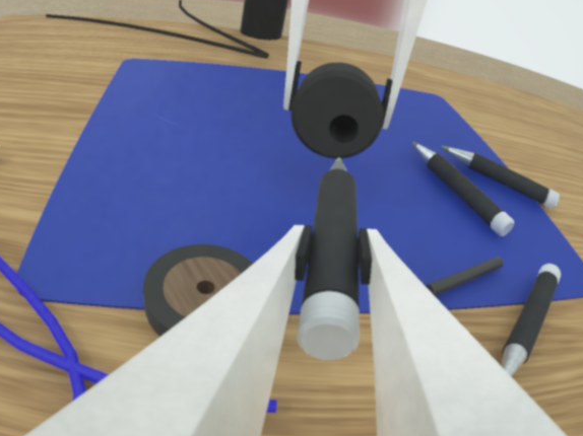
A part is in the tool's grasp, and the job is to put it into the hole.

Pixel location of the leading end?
(338, 159)

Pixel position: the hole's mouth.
(343, 128)

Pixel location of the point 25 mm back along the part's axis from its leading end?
(337, 187)

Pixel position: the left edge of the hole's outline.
(329, 128)

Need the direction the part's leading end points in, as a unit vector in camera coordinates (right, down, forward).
[0.14, -0.46, 0.88]

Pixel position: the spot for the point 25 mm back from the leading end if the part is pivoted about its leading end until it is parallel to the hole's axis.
(337, 187)

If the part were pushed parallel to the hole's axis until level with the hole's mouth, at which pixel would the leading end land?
(339, 138)

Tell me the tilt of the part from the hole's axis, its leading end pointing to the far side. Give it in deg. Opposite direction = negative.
0

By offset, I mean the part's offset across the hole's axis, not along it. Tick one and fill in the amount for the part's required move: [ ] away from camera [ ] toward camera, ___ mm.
Toward camera, 4.3 mm

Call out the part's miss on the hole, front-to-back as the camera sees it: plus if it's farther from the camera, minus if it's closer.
+4.3 mm

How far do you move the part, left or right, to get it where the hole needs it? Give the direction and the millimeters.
1.7 mm right

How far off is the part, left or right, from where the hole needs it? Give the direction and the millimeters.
1.7 mm left
